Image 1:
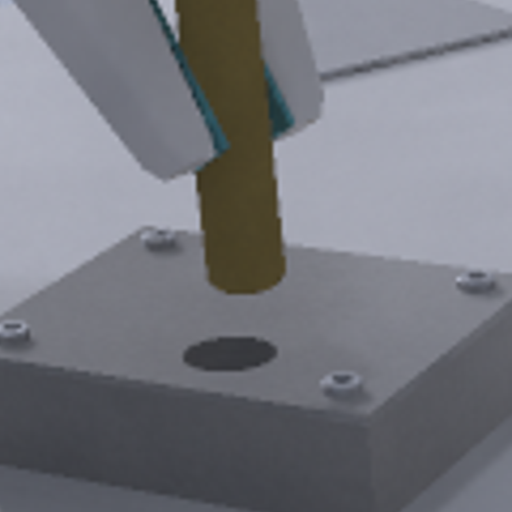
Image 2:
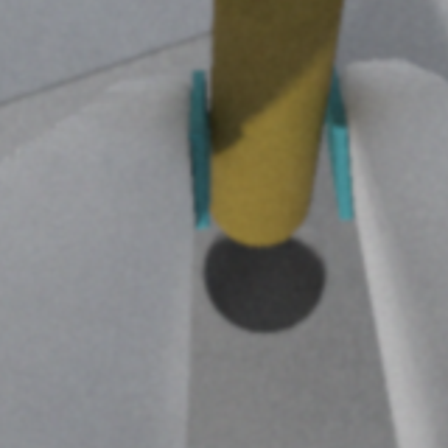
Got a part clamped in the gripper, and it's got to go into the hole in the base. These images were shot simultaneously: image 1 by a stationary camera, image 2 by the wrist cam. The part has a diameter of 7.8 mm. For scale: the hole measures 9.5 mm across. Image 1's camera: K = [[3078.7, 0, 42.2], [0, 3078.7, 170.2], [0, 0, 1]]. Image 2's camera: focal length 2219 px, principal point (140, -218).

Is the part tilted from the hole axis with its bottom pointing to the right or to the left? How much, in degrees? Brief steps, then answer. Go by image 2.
Bottom at (258, 197)
30 mm back along its center line: (273, 48)
If it were straight, that would be at (245, 50)
The difference has a component of 28.2 px to the right
At about 16.04 px/mm, that's 28.2 / 16.04 = 1.8 mm
Its rear end leans asin(1.8 / 30) = 3° that way, so its bottom points to the left
So: left, 3°

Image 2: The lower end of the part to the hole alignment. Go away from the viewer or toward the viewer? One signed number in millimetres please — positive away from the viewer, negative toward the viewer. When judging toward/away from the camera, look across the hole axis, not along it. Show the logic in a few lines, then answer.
Image 2: bottom at (258, 197), hole at (264, 272)
Image 1: bottom at (247, 282), hole at (229, 354)
Let g be the gap along the axis, d the offset away from image 2's camera, and s the offset to the right in image 2
s ≈ 0.1 mm
In image 2 it looks 5.4 mm out along the axis: 0.27 g + 0.96 d = 5.4
In image 1 it looks 6.9 mm out along the axis: 0.93 g - 0.26 d - 0.26 s = 6.9
Solving: g = 8.4 mm, d = 3.3 mm
So: -3.3
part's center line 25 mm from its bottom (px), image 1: (220, 41)
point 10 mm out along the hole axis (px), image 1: (223, 259)
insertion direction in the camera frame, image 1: [0.08, 0.95, 0.31]
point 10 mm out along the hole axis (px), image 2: (261, 234)
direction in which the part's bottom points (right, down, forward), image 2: [0.02, 0.47, 0.88]
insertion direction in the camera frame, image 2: [0.07, 0.47, 0.88]
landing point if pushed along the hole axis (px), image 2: (261, 230)
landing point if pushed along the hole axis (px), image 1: (252, 361)
